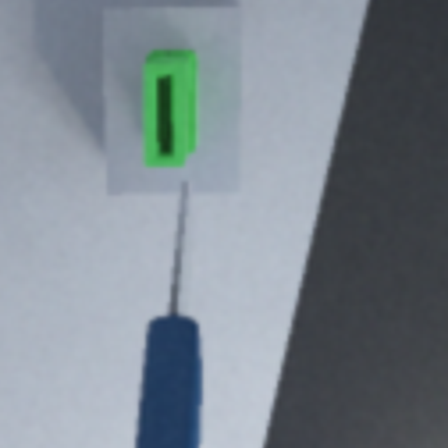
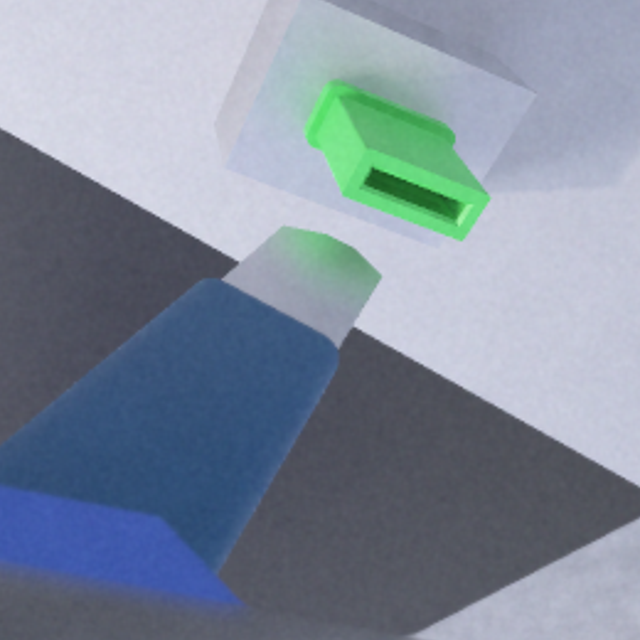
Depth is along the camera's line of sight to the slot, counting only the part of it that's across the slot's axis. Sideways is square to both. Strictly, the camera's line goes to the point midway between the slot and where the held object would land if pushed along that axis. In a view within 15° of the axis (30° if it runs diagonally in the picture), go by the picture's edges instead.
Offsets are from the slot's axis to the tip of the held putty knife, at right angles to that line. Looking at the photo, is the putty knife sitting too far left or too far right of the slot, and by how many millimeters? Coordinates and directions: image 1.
Too far right, 7 mm

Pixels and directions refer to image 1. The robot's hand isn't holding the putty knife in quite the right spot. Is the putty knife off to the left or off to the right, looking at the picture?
It's off to the right.

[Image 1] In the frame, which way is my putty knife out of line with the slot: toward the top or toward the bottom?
bottom

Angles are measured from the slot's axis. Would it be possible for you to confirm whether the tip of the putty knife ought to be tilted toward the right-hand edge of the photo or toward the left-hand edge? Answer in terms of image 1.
It ought to be tilted toward the left-hand edge.

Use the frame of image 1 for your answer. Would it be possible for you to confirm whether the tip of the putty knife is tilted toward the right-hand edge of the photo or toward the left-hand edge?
It is tilted toward the right-hand edge.

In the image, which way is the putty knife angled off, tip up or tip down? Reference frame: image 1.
Tip up

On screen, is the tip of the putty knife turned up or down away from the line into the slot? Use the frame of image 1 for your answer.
up
